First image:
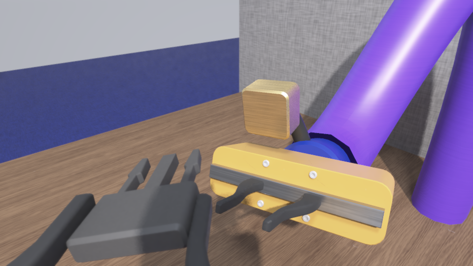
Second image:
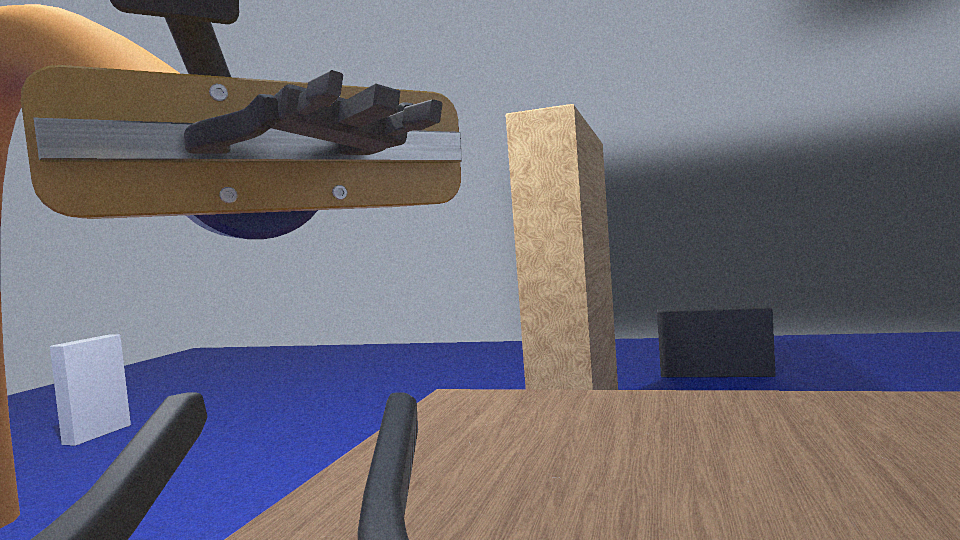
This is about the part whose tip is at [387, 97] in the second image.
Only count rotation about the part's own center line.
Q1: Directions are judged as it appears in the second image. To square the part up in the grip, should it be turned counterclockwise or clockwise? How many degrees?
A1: 12° counterclockwise

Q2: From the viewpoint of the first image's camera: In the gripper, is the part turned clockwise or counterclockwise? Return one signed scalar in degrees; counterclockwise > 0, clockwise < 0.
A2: 12

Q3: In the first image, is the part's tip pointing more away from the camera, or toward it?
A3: away

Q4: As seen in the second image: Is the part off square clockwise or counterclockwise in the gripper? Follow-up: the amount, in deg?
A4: 12° clockwise

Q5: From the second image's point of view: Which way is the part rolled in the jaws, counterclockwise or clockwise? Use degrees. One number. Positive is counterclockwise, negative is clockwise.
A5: -12
